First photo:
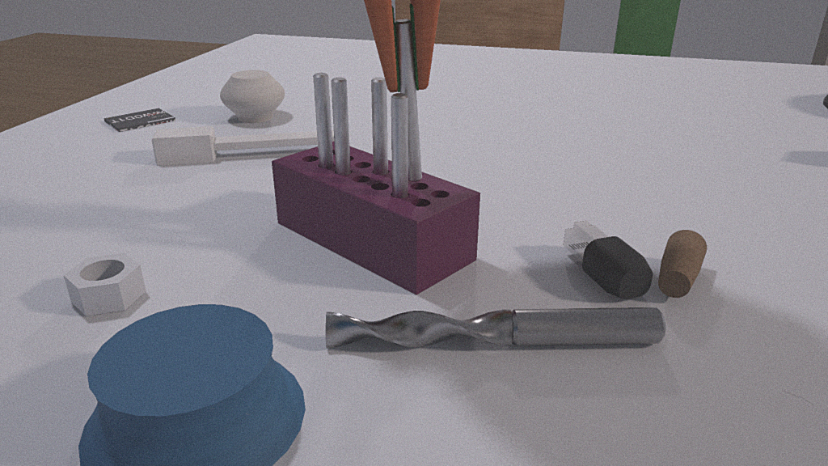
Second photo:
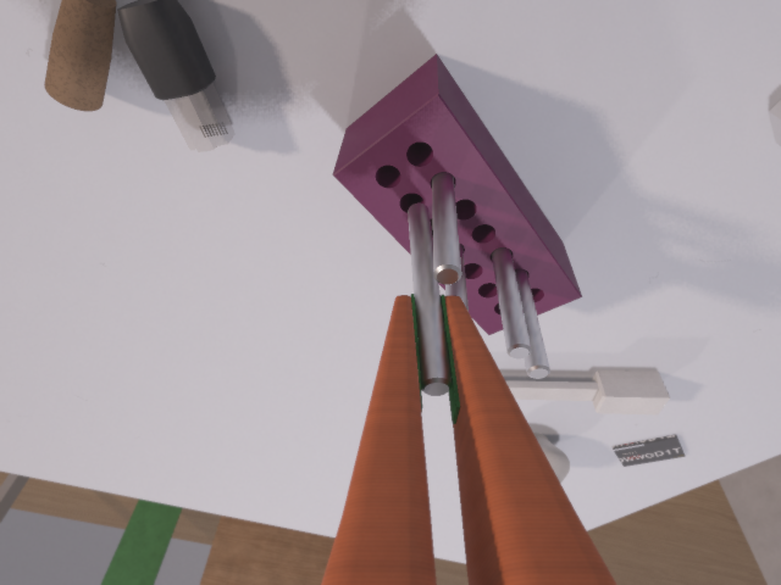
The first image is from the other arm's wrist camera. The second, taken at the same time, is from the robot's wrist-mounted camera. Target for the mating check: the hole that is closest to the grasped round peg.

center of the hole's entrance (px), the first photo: [419, 186]
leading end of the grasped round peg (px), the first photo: [414, 179]
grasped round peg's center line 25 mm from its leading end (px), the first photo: [409, 107]
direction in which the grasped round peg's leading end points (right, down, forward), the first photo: [0.07, 0.88, 0.47]
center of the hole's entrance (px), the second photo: [411, 203]
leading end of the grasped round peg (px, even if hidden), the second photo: [418, 210]
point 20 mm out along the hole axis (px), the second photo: [409, 254]
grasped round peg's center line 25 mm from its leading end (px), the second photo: [425, 278]
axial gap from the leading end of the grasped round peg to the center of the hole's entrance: 2.5 mm
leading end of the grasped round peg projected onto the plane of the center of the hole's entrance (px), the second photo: [418, 205]
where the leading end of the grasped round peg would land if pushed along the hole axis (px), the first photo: [414, 185]

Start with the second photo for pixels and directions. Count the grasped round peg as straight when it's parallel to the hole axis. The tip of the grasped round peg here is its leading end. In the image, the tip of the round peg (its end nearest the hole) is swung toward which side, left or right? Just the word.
left

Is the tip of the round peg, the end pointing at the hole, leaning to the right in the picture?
No

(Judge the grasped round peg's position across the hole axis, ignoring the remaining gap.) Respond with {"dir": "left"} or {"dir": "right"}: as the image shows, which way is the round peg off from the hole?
{"dir": "right"}
